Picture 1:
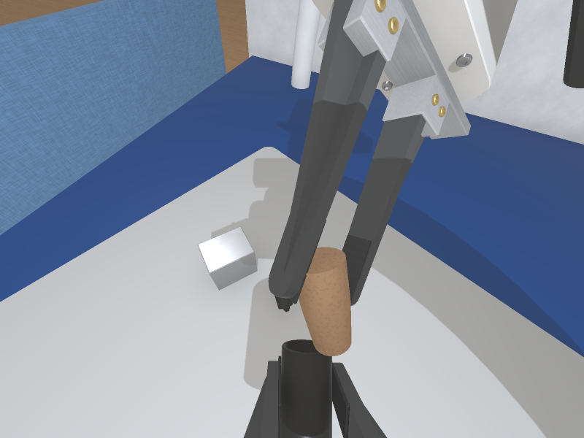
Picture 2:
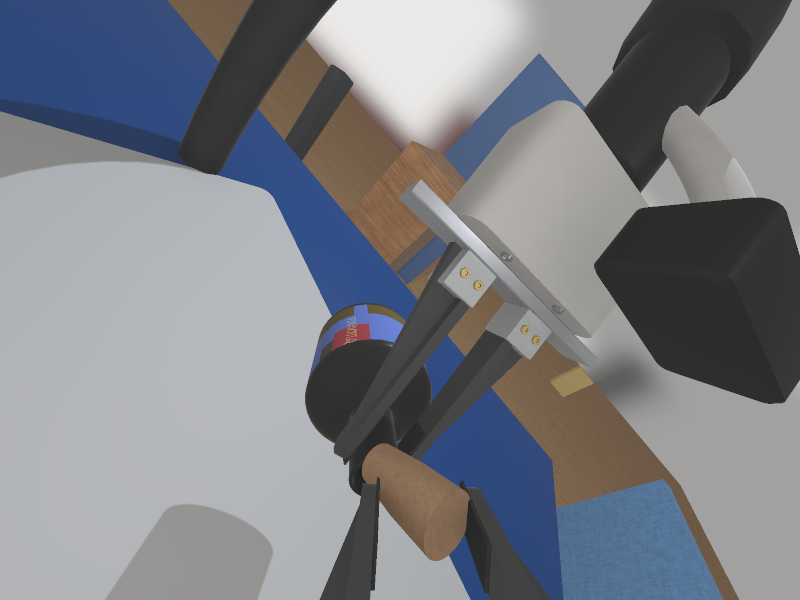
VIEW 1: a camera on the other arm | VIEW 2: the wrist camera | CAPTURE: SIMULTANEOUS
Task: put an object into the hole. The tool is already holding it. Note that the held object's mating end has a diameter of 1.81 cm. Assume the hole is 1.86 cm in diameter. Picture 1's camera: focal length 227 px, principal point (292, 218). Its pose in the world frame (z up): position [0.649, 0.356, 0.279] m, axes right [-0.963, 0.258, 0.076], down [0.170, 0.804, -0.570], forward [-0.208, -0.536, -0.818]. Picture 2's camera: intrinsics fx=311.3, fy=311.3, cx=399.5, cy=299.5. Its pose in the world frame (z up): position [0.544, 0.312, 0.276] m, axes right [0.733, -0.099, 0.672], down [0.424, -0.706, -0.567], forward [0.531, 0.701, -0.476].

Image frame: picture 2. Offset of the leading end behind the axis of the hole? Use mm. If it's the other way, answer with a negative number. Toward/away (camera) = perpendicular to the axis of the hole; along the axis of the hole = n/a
-13.4

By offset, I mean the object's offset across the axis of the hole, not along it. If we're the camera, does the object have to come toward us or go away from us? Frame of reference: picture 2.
away from us

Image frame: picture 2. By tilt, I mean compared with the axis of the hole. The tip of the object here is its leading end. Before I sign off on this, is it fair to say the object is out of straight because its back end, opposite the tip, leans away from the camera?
No

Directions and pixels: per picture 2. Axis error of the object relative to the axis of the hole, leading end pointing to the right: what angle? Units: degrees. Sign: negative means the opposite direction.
-31

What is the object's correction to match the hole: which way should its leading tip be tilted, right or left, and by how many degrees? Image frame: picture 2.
Right, 31 degrees

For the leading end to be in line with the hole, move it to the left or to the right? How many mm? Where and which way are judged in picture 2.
left, 1.6 mm
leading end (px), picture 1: (332, 339)
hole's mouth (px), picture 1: (306, 345)
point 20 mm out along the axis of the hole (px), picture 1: (308, 296)
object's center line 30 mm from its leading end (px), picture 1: (319, 270)
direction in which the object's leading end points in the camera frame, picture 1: [0.19, 0.95, 0.26]
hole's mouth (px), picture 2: (375, 479)
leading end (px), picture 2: (378, 463)
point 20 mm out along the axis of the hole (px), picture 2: (379, 530)
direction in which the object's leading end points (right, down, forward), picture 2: [-0.62, -0.09, 0.78]
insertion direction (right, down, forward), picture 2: [-0.13, -0.32, 0.94]
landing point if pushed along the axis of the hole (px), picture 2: (377, 452)
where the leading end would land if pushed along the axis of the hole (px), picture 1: (332, 355)

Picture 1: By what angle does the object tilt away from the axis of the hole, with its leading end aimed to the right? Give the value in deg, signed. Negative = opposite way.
10

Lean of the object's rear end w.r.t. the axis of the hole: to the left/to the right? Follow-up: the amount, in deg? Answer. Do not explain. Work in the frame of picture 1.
left, 10°

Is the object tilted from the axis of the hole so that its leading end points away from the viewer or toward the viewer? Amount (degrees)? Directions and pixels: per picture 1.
away, 32°

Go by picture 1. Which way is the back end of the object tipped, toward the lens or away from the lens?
Toward the lens

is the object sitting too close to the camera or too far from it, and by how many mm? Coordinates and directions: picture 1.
too close to the camera, 9.1 mm

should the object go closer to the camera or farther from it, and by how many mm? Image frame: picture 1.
farther from the camera, 9.1 mm
